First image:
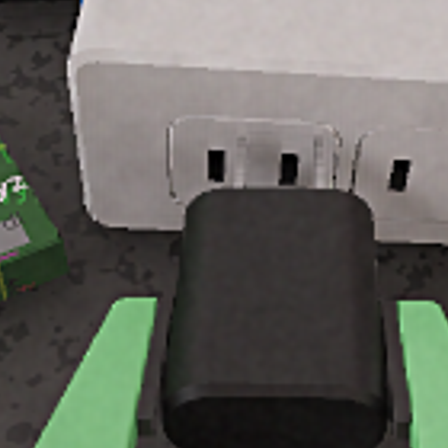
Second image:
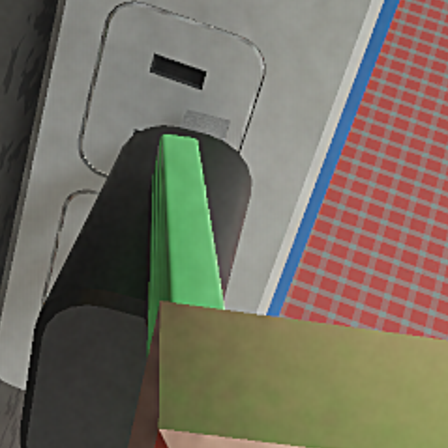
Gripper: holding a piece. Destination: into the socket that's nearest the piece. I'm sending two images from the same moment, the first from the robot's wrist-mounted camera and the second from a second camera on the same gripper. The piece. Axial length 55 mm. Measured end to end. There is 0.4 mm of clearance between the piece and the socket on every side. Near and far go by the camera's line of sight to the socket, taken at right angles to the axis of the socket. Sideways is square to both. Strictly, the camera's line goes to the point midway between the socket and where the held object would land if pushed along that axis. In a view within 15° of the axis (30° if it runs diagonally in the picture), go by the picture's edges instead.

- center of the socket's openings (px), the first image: (252, 168)
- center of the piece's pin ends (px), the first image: (280, 149)
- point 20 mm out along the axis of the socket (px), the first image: (248, 257)
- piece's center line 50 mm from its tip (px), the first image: (275, 396)
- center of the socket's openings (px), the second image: (167, 109)
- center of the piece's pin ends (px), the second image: (199, 156)
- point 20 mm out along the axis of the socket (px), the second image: (125, 176)
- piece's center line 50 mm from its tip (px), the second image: (115, 377)
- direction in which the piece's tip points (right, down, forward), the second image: [0.21, -0.51, 0.83]
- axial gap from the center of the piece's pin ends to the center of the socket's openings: 1.5 mm
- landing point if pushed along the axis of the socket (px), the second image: (202, 151)
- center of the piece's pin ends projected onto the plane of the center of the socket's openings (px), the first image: (280, 142)
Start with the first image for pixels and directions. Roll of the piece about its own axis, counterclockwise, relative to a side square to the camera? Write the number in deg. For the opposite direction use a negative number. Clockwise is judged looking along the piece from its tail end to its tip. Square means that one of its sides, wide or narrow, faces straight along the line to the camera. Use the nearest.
1
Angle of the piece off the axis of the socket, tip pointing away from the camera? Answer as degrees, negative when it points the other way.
4
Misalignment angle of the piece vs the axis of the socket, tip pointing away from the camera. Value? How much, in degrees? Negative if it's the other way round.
4
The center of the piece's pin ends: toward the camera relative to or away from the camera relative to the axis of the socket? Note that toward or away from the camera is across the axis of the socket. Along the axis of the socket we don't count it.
toward
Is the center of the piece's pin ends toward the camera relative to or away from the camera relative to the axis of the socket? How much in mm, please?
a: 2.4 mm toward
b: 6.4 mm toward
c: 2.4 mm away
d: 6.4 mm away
b
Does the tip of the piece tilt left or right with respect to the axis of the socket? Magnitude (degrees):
0°
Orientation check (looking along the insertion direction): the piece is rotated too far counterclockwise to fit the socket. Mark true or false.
True
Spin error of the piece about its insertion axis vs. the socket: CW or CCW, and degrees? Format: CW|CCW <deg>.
CCW 4
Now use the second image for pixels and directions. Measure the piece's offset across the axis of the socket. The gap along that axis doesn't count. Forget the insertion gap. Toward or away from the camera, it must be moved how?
Toward the camera
